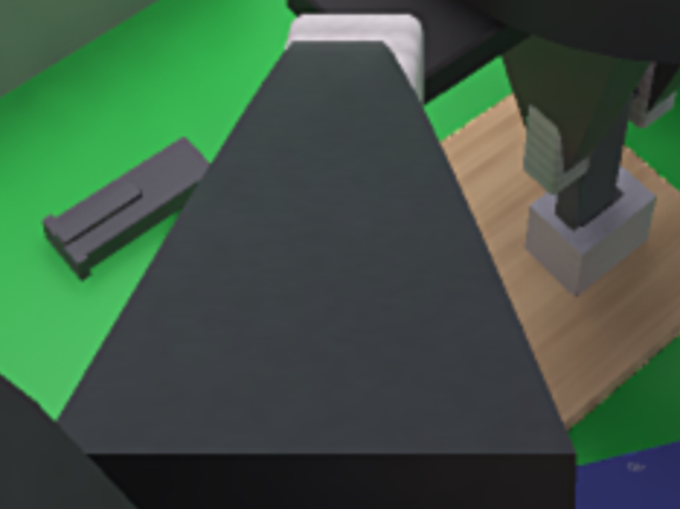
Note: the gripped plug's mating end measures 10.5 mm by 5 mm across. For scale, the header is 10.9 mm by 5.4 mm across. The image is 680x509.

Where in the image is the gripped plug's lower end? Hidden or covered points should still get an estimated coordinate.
(584, 207)

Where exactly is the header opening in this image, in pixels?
(593, 200)

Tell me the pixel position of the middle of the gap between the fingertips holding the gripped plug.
(599, 136)

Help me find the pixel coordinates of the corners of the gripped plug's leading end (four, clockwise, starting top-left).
(552, 214), (594, 181), (614, 199), (573, 232)

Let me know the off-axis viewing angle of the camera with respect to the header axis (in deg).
36

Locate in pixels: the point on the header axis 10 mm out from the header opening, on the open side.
(599, 165)

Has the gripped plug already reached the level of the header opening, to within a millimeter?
Yes

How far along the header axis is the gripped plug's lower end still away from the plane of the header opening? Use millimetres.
0 mm

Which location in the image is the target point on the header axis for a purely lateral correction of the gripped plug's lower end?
(593, 200)

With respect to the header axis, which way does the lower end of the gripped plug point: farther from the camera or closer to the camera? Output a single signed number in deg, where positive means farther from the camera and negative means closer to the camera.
0

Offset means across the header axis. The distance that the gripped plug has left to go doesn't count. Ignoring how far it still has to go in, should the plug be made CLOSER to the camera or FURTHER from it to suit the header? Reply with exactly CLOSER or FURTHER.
FURTHER

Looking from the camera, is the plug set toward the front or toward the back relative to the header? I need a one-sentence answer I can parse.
It is set toward the front.

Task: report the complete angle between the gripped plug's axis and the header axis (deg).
0
